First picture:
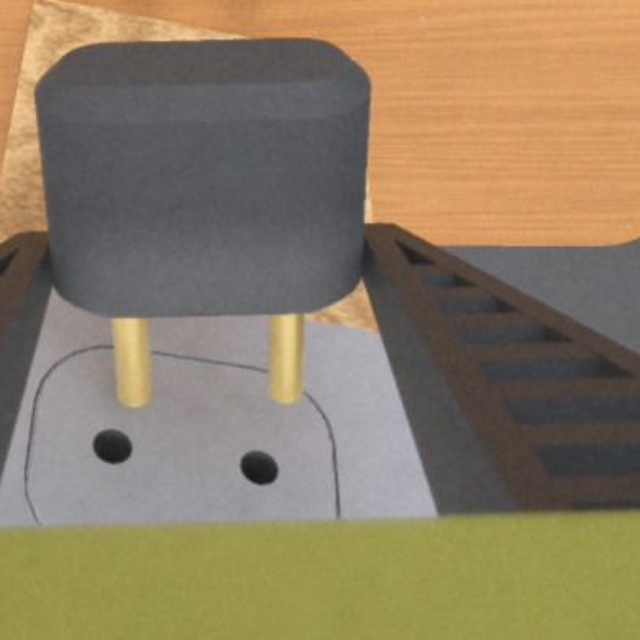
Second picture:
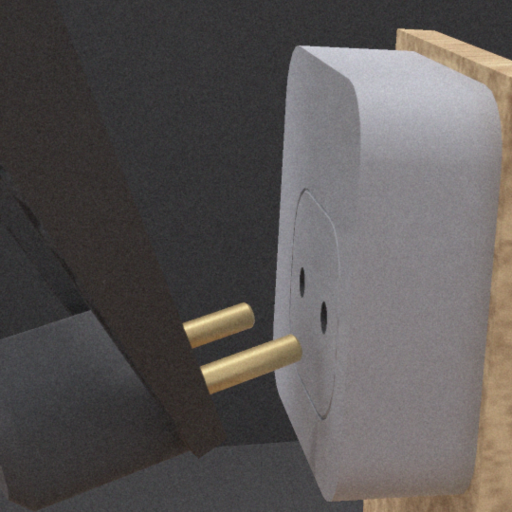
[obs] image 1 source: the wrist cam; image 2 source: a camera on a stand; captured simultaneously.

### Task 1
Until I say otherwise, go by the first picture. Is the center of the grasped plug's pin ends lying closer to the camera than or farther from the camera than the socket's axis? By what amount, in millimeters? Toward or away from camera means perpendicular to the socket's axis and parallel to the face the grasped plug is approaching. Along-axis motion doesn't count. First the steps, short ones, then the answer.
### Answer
The first picture: tip at [210, 397], socket at [186, 457]
The second picture: tip at [273, 329], socket at [312, 299]
Let g be the gap along the axis, d the offset away from the first picture's camera, and s the offset to the right in the first picture
s ≈ -0.1 mm
In the first picture it looks 8.0 mm out along the axis: 0.57 g + 0.82 d = 8.0
In the second picture it looks 6.3 mm out along the axis: 0.98 g + 0.11 d + 0.16 s = 6.3
Solving: g = 5.8 mm, d = 5.7 mm
So: 5.7 mm farther
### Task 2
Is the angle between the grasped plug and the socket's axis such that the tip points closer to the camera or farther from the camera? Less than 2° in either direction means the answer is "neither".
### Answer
Closer
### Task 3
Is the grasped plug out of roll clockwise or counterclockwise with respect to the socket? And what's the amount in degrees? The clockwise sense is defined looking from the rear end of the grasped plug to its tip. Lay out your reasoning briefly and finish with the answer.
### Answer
Across its tip, its midline runs from [118, 399] to [301, 394]
Matched to the socket, that would run from [118, 399] to [301, 394]
So it's rolled about 0°
So: 0°
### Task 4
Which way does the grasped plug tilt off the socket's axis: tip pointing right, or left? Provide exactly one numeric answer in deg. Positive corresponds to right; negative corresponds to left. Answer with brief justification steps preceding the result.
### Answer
Tip at [210, 397]
30 mm back along its center line: [205, 193]
If it were straight, that would be at [273, 240]
The difference has a component of 82.9 px left
At about 8.94 px/mm, that's 82.9 / 8.94 = 9.3 mm
Its rear end leans asin(9.3 / 30) = 18° that way, so its tip points right
So: 18
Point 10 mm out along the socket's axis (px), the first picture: [204, 412]
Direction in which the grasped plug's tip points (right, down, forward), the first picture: [0.03, 0.86, 0.51]
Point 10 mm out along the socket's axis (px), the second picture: [249, 299]
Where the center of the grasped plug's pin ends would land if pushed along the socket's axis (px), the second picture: [308, 329]
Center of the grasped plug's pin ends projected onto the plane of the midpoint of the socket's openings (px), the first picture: [199, 422]
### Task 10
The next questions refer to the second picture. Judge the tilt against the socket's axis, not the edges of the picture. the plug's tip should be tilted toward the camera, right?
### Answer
yes
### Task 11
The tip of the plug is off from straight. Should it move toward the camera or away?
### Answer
toward
